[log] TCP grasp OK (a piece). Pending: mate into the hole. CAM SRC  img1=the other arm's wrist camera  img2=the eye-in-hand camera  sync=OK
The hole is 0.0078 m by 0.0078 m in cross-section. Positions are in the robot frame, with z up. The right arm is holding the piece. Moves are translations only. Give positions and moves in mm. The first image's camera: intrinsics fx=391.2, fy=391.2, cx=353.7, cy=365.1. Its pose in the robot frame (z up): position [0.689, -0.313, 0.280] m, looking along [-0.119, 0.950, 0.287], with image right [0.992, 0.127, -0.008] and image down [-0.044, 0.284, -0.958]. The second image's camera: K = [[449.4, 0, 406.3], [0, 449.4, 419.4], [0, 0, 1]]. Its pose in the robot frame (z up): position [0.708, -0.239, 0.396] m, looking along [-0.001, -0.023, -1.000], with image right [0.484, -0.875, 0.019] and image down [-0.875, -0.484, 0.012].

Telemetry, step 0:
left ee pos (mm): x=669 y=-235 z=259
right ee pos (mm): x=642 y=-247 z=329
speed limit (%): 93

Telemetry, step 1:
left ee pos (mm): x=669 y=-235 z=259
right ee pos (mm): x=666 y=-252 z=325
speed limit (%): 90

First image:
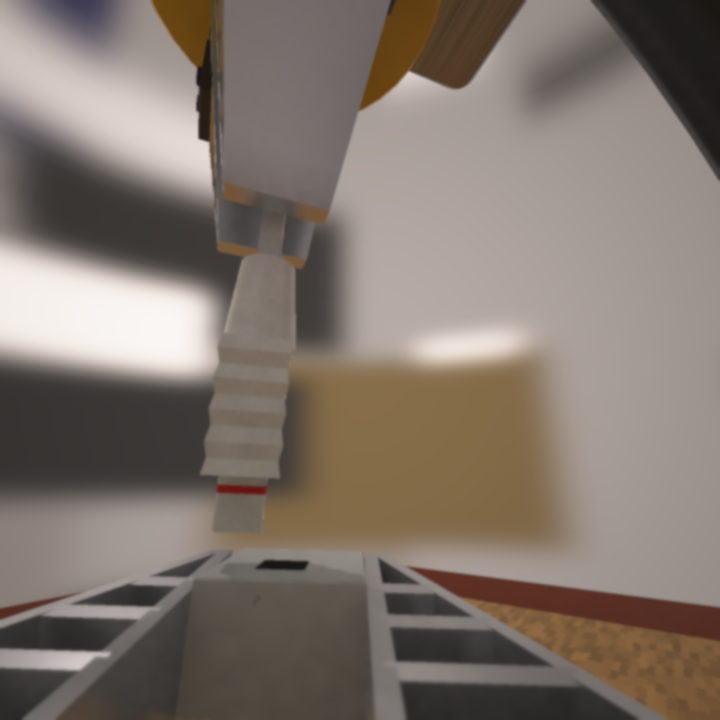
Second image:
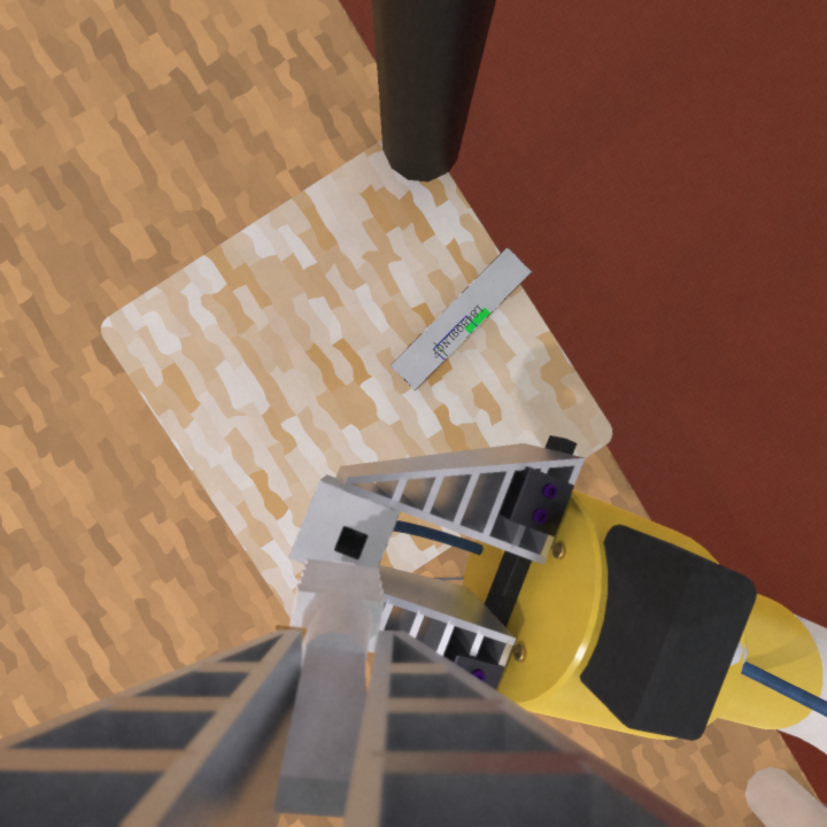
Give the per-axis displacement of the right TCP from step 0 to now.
x=24 y=-5 z=-4

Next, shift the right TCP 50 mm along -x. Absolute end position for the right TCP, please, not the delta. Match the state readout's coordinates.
x=616 y=-252 z=325
